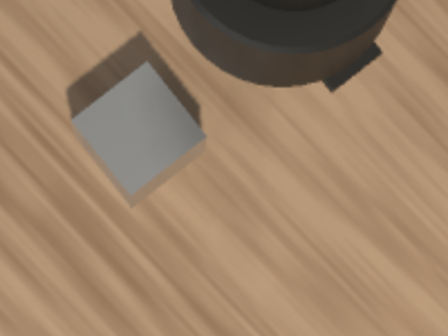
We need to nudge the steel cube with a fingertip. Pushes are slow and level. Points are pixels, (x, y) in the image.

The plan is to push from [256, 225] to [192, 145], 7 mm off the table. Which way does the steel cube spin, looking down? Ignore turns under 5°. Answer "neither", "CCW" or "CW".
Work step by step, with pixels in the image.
In the image, it goes mostly up.
The center of mass is at [139, 136]. Projected to the push's height, it's at [139, 141].
The push's line passes right of the center of mass.
Pushing up, right of the center of mass, turns it counterclockwise.
Answer: CCW
